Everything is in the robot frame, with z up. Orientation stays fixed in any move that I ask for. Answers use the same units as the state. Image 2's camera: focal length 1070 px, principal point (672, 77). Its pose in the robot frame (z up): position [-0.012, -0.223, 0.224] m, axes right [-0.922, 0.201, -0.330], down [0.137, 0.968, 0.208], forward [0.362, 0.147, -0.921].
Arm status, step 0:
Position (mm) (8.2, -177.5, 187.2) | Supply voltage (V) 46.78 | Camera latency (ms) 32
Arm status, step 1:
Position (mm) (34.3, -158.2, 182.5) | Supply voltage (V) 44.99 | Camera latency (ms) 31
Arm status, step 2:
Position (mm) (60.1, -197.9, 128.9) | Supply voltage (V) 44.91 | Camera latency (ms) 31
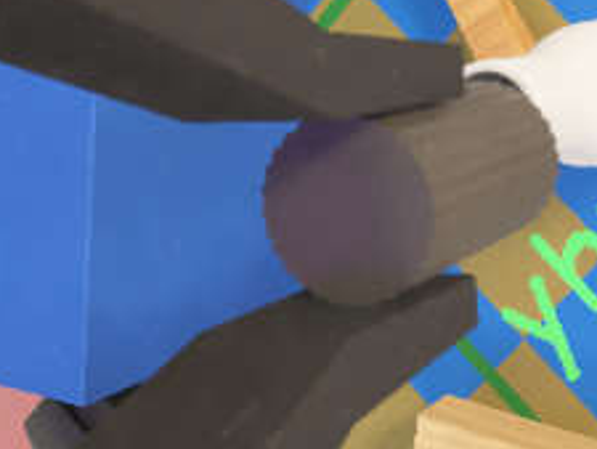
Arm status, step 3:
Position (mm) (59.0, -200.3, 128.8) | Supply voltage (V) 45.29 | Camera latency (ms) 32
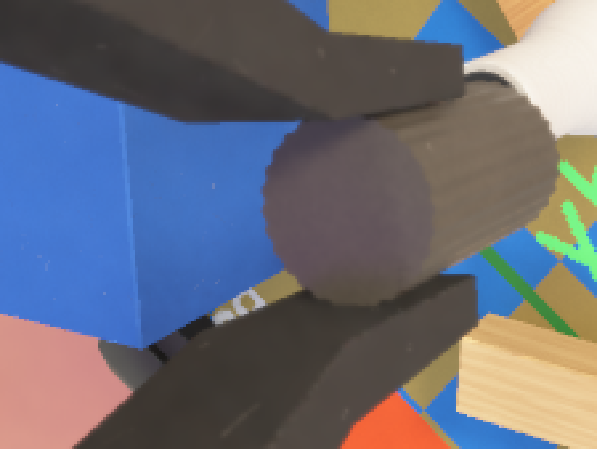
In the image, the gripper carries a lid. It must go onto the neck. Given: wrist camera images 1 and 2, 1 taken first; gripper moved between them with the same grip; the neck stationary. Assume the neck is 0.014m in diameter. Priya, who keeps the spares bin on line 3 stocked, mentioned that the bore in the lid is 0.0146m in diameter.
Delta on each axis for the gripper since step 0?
(50.8, -22.8, -58.4)
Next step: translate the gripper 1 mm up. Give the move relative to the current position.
(0.0, 0.0, 1.0)
